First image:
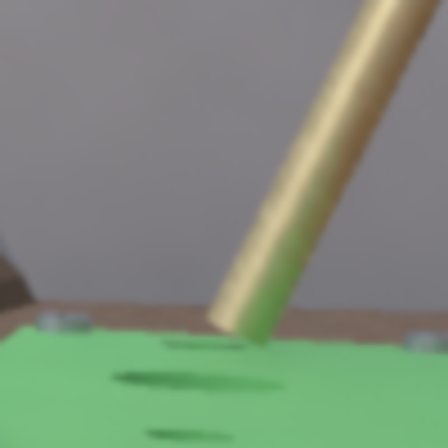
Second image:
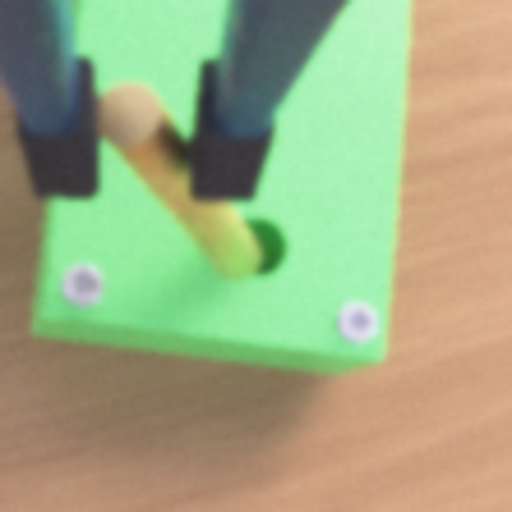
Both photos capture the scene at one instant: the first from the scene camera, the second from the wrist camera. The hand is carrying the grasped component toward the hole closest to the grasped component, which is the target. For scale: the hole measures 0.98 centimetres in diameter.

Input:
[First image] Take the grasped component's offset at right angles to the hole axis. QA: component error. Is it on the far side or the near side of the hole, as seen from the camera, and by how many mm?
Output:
Far side, 2.5 mm
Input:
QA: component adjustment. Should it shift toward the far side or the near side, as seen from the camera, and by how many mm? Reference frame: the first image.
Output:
Near side, 2.5 mm
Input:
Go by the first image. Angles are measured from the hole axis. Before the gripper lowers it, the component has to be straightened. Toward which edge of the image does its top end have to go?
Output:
Left
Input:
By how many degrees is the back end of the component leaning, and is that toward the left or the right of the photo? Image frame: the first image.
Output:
23.1°, toward the right.
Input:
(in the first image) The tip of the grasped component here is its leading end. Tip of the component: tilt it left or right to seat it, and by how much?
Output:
Right by 23.1°
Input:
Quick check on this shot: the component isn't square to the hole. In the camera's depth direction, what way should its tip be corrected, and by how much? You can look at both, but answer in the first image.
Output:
Toward the camera, 2.1°
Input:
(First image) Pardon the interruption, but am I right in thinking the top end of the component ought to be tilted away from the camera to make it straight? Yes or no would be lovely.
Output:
Yes
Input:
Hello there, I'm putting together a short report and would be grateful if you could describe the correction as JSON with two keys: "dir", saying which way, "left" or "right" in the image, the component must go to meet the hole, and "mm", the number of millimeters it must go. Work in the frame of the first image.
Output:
{"dir": "left", "mm": 3.5}
